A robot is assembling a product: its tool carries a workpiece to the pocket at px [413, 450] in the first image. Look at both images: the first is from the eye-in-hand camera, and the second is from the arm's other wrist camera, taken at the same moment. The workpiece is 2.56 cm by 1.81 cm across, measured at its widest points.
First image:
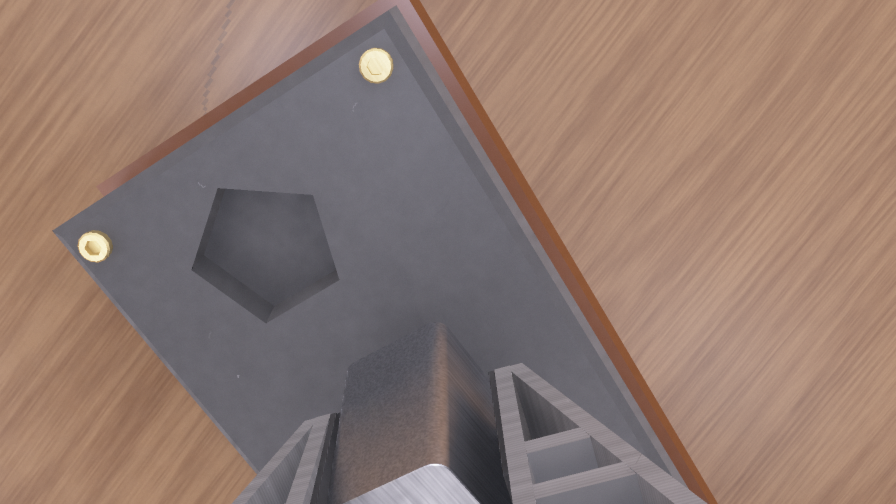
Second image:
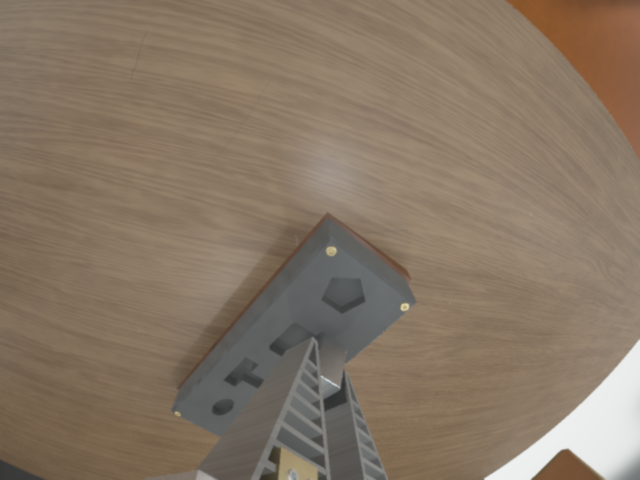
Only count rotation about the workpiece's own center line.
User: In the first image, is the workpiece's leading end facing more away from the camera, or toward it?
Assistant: Away

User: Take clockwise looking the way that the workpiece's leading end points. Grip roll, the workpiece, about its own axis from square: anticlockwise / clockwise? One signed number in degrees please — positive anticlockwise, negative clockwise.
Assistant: +16

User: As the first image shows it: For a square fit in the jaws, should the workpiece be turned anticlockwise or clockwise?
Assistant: Clockwise

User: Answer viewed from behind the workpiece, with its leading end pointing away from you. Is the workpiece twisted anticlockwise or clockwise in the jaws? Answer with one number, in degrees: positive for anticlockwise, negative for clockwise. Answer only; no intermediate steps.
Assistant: +16
